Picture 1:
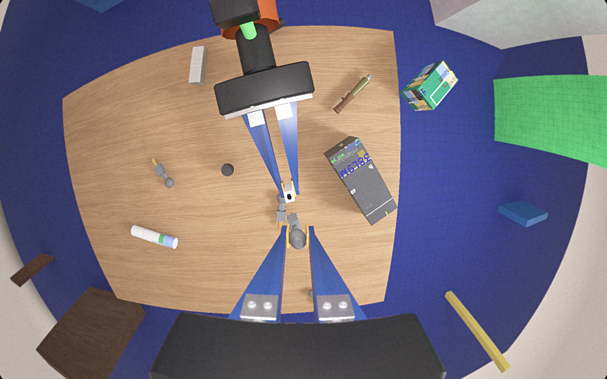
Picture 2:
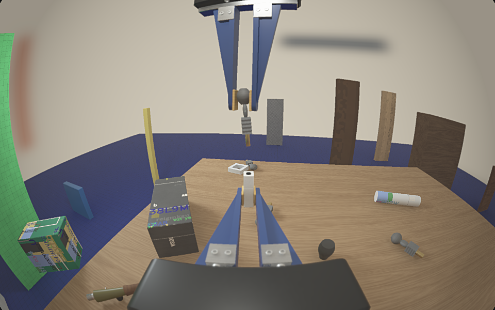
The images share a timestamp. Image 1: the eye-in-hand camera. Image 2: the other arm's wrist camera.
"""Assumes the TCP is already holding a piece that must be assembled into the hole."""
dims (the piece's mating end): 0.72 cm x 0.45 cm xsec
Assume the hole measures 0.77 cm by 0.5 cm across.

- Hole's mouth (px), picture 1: (289, 196)
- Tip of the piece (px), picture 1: (292, 215)
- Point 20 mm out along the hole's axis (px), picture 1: (289, 202)
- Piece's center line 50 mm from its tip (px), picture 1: (297, 238)
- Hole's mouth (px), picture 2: (248, 173)
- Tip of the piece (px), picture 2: (248, 145)
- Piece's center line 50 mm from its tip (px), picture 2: (244, 97)
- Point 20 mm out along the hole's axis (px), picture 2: (248, 154)
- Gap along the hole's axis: 26.1 mm
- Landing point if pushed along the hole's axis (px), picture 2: (248, 169)
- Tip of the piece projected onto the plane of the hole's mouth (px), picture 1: (292, 206)

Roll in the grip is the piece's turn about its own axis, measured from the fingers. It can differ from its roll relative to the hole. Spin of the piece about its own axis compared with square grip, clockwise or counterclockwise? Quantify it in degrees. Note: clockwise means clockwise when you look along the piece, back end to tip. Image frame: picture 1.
Can't tell exactly from this view: somewhere between 4° clockwise and 36° counterclockwise. A closer look or another angle would help.

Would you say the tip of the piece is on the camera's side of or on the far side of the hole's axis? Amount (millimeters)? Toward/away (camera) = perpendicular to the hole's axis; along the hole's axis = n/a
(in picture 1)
Far side, 11.5 mm

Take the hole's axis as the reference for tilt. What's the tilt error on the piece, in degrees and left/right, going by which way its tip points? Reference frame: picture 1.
5° left

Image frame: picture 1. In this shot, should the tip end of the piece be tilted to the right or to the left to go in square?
It should be tilted to the right.

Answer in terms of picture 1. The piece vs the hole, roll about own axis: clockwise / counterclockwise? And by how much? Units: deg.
Hard to tell from this view: probably between 17° clockwise and 22° counterclockwise. A closer look or another angle would help.

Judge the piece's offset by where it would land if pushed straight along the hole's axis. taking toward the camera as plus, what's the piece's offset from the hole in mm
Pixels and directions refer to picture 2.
-12.0 mm

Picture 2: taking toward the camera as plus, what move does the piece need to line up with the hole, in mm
+12.0 mm
